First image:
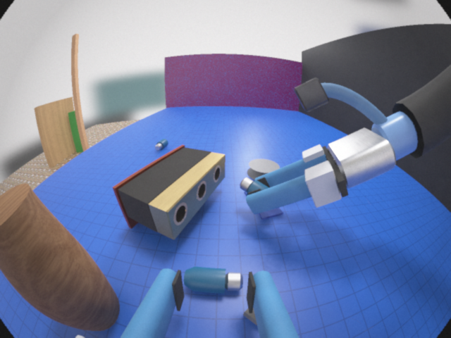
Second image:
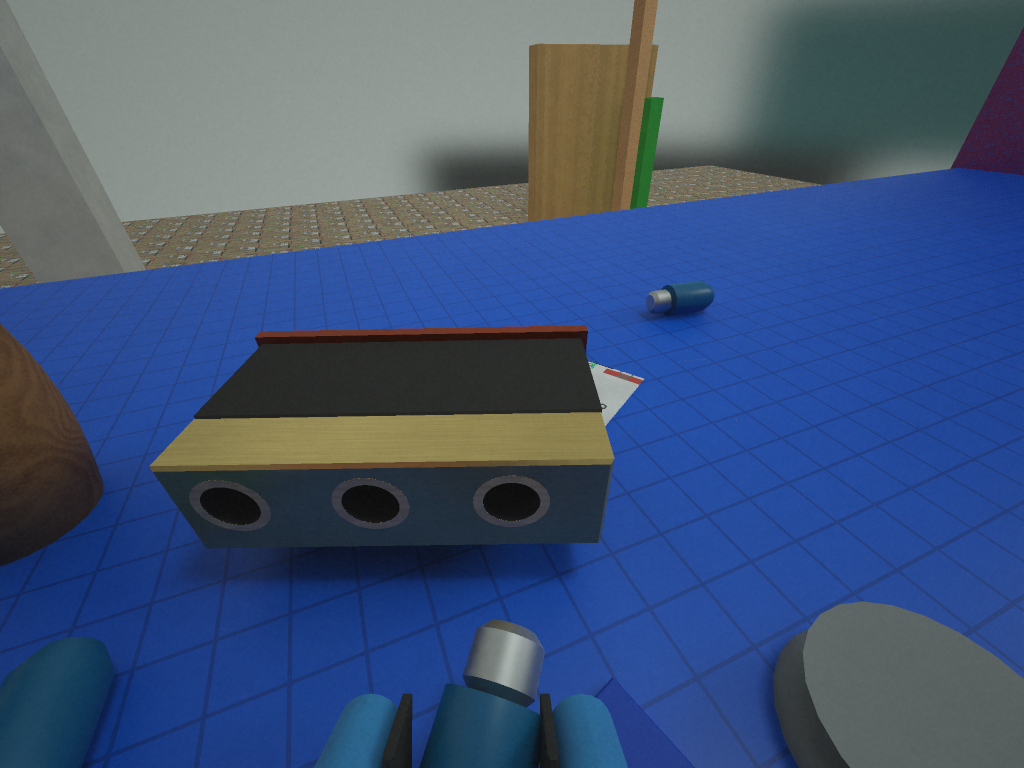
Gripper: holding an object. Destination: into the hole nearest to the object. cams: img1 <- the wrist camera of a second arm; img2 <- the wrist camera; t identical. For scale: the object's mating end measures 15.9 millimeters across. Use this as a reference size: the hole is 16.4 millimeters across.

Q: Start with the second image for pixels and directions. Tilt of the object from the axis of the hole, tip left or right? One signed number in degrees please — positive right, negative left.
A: 15.8
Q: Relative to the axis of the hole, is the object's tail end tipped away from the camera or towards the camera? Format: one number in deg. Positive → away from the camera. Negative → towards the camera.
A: 12.8
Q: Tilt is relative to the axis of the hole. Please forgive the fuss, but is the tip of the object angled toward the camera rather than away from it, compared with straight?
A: Yes
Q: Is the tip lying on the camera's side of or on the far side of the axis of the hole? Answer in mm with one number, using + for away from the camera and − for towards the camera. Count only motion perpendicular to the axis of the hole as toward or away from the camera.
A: 4
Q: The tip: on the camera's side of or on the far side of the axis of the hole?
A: far side
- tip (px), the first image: (242, 182)
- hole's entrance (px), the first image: (217, 173)
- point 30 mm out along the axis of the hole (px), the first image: (240, 178)
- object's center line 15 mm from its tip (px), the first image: (252, 188)
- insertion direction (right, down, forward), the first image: [-0.93, -0.19, 0.32]
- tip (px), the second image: (512, 629)
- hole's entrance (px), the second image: (511, 502)
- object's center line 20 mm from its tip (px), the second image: (486, 738)
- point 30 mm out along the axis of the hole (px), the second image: (512, 606)
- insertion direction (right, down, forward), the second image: [0.00, -0.58, 0.82]
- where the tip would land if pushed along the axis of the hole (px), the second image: (511, 511)
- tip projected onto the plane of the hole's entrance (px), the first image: (217, 176)
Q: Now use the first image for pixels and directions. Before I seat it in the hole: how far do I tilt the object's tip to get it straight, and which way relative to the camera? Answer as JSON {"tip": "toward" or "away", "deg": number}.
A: {"tip": "toward", "deg": 7.2}
